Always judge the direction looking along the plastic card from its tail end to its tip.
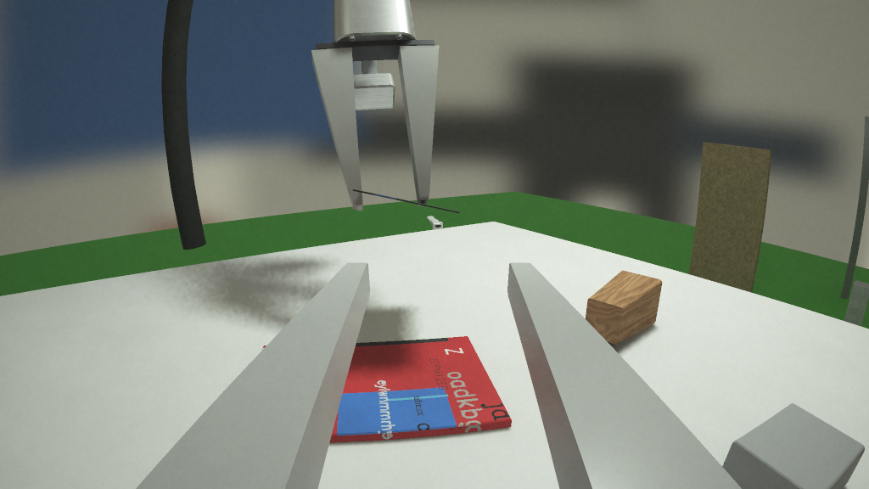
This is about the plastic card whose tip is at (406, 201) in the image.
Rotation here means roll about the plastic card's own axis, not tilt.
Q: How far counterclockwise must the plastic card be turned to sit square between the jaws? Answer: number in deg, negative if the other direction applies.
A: -16
